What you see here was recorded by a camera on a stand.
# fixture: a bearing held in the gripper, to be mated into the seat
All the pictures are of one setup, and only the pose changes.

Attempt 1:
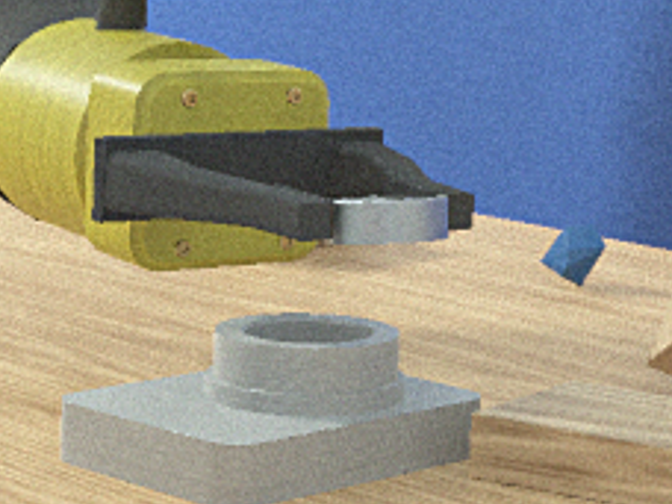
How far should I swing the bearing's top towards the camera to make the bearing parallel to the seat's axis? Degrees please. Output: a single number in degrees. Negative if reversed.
6

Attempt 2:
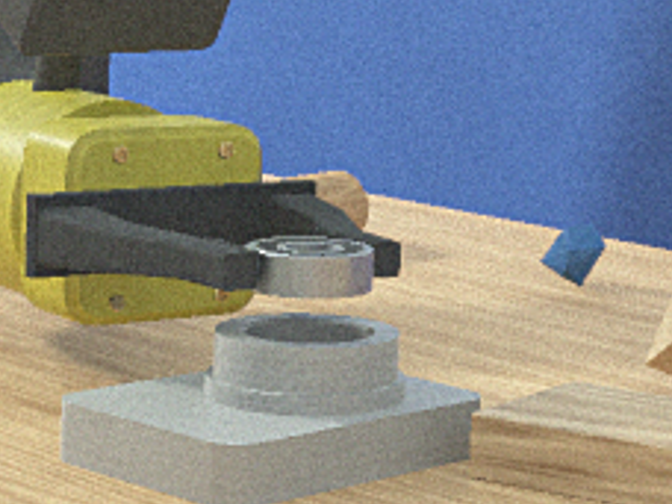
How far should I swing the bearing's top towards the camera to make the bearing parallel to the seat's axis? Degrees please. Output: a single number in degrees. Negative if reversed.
0

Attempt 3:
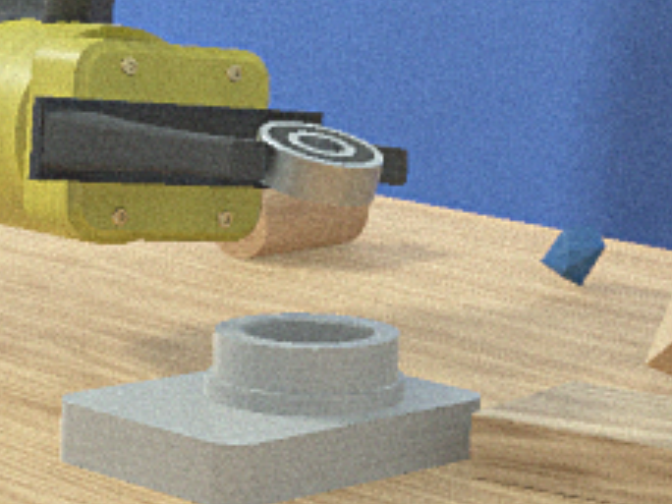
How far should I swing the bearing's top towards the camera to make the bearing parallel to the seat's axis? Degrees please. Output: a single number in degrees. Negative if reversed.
-10

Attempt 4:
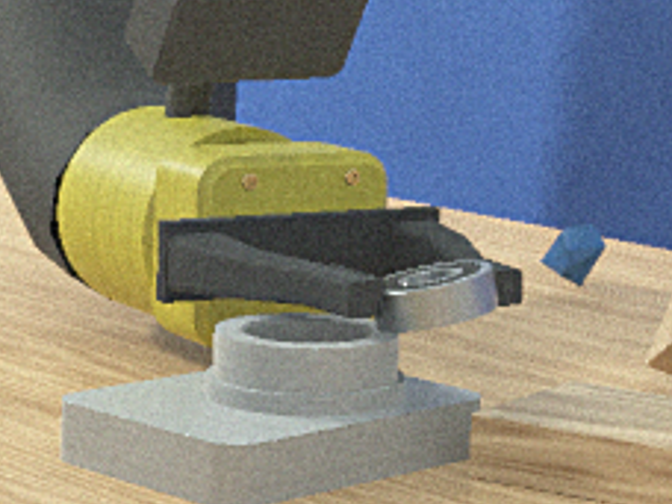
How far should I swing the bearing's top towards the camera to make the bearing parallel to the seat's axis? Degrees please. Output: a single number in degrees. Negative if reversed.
-1

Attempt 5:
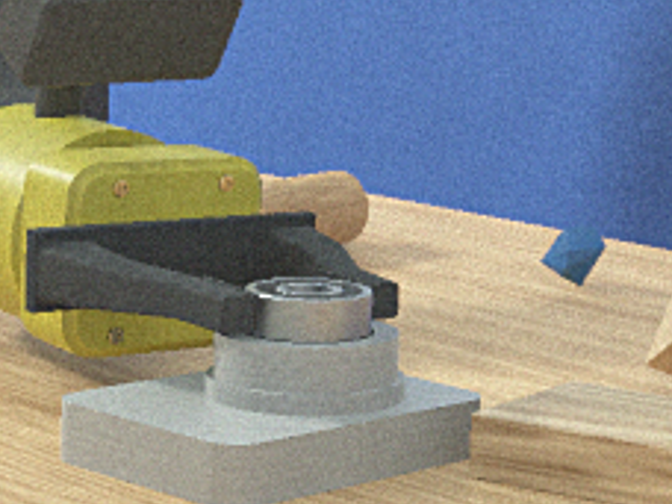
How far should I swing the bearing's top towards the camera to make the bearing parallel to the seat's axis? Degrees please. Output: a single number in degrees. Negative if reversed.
0

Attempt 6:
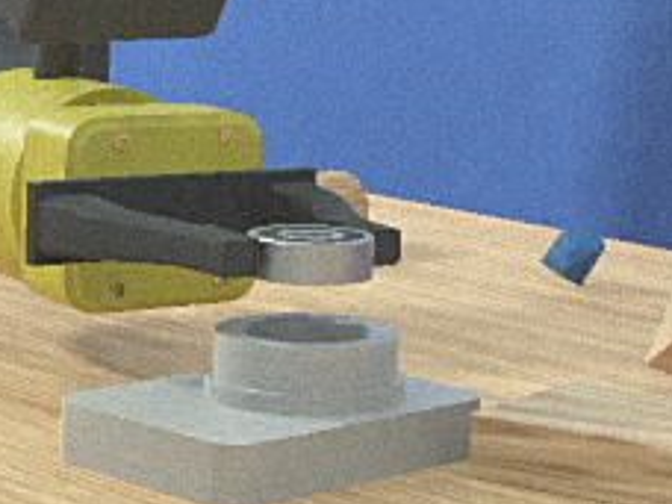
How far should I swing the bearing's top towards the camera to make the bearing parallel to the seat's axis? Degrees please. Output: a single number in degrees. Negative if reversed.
0

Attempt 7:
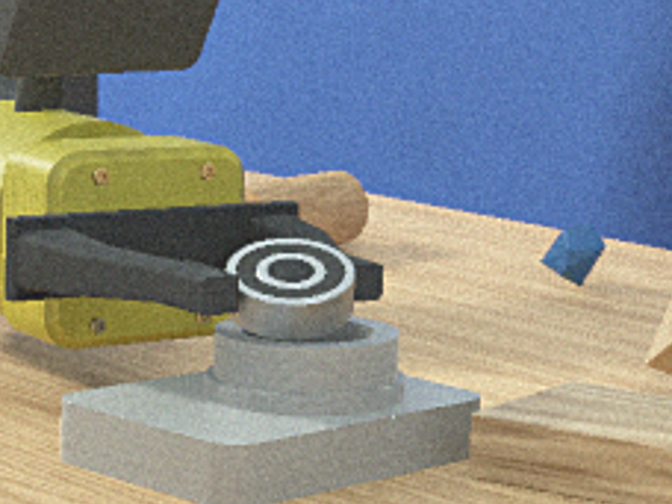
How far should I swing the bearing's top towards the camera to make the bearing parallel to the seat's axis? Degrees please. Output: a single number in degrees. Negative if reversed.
-21

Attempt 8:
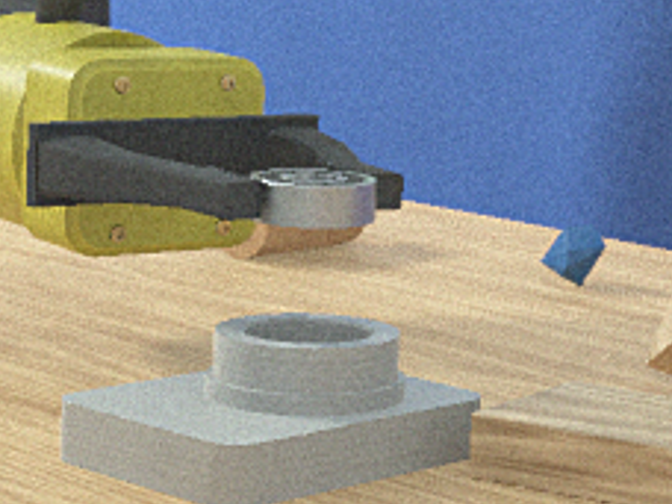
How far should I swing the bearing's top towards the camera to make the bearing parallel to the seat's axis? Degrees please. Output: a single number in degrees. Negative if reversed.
0
